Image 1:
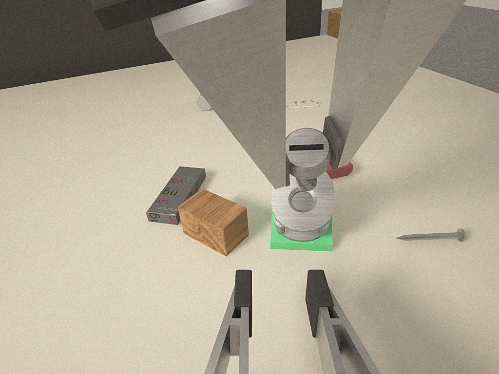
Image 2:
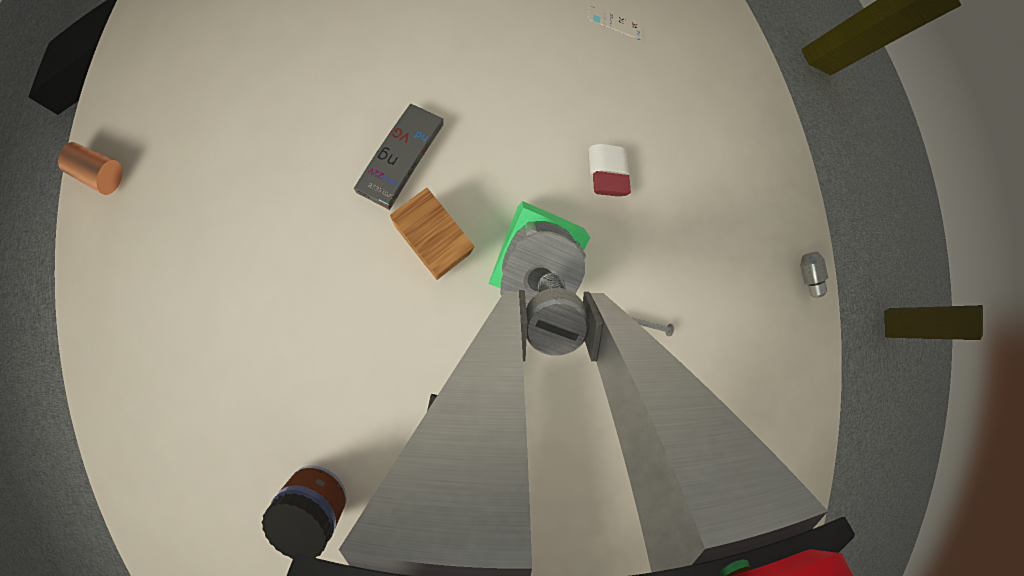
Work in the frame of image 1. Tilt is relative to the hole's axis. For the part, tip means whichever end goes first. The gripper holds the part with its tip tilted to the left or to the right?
The tip is tilted to the right.
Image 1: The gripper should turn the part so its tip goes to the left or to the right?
So the tip goes to the left.
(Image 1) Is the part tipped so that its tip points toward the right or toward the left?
Its tip points toward the right.
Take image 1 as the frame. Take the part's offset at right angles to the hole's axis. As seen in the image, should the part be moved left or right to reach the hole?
Left
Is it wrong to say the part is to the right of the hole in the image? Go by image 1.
No
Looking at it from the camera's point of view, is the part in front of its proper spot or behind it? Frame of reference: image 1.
behind
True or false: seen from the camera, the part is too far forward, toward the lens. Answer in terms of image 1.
False
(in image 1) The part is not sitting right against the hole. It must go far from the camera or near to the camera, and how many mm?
Near to the camera, by 5 mm.
